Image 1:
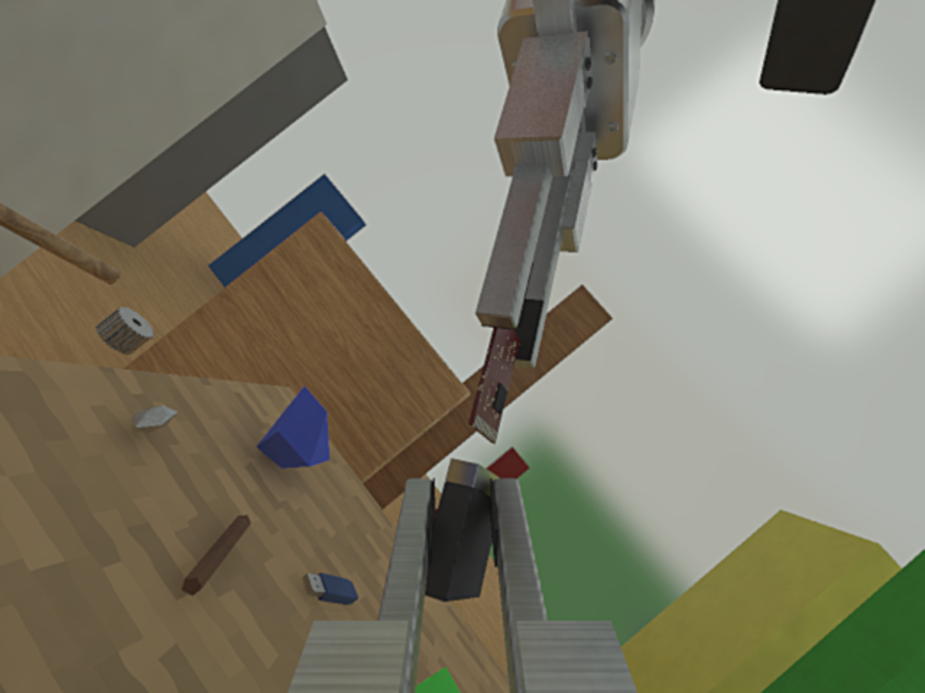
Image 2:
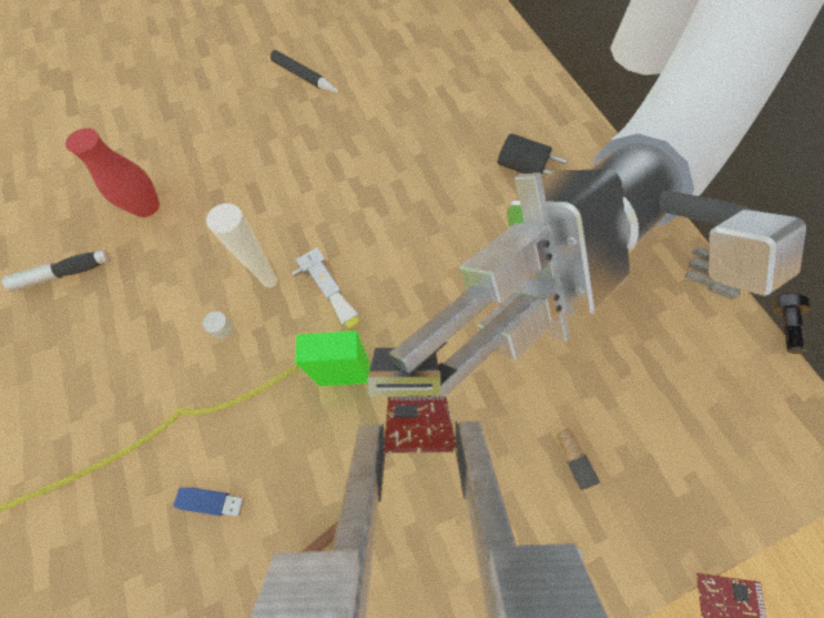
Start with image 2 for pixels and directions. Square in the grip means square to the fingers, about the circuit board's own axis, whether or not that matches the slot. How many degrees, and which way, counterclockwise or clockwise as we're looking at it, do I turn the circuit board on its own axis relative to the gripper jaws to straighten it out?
2 degrees counterclockwise
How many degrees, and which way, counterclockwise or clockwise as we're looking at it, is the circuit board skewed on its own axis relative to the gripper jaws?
2 degrees clockwise
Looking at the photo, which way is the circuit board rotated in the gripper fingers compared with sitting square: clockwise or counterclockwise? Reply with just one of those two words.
clockwise
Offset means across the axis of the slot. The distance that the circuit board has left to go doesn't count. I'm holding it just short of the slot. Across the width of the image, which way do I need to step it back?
To the left.
